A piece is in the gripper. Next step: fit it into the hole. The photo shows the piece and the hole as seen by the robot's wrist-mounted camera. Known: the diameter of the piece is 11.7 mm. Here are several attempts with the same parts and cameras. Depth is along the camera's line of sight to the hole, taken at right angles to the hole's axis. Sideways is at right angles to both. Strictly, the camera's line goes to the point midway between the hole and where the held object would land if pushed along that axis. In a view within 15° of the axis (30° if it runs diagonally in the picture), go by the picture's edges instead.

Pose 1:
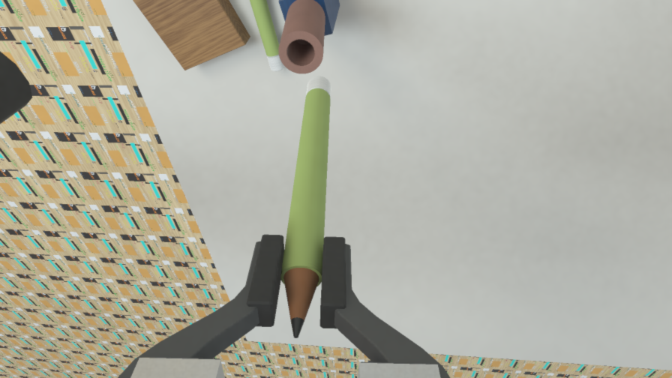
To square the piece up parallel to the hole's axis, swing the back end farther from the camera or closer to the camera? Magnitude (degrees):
1° farther
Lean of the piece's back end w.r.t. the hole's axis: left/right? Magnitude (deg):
1° left
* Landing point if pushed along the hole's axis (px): (320, 65)
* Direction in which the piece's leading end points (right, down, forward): [0.00, -0.66, 0.75]

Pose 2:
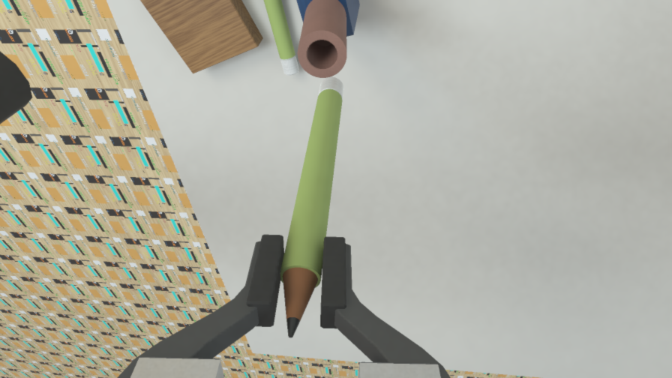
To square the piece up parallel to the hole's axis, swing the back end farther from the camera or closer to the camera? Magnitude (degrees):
0°
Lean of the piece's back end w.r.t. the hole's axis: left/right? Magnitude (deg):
3° left
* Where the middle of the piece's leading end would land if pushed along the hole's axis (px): (332, 83)
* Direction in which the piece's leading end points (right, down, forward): [0.06, -0.66, 0.75]

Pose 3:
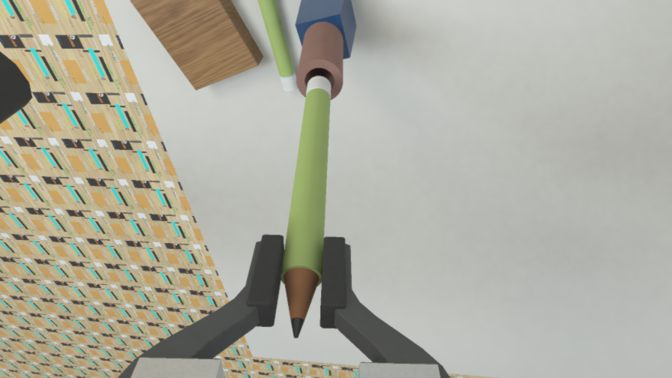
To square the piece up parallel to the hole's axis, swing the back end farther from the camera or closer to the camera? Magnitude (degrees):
0°
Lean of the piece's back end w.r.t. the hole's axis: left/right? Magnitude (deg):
0°
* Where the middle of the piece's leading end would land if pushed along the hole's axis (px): (319, 81)
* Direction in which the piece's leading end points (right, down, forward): [0.00, -0.66, 0.75]

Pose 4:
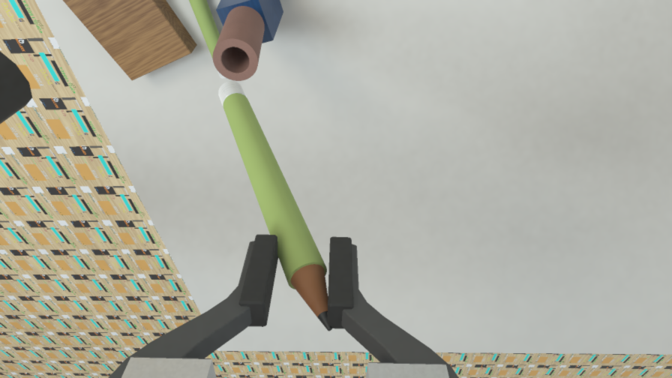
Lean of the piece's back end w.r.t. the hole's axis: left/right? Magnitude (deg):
17° right
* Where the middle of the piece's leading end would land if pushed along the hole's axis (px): (238, 63)
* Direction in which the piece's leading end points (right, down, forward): [-0.38, -0.62, 0.69]

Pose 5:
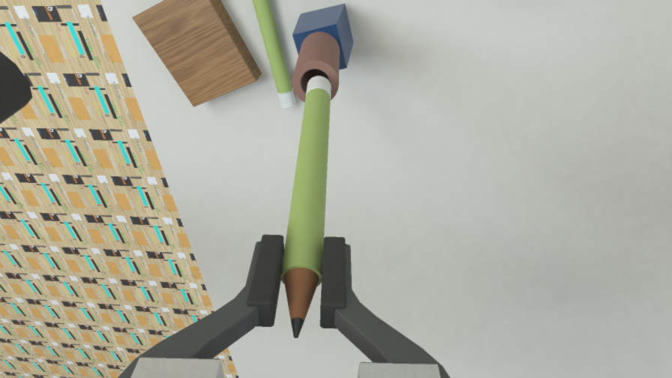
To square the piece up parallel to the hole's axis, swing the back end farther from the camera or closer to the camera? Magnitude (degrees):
6° closer
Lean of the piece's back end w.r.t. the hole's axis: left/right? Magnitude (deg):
1° right
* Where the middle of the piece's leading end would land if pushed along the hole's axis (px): (319, 83)
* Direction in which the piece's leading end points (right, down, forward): [0.00, -0.66, 0.75]
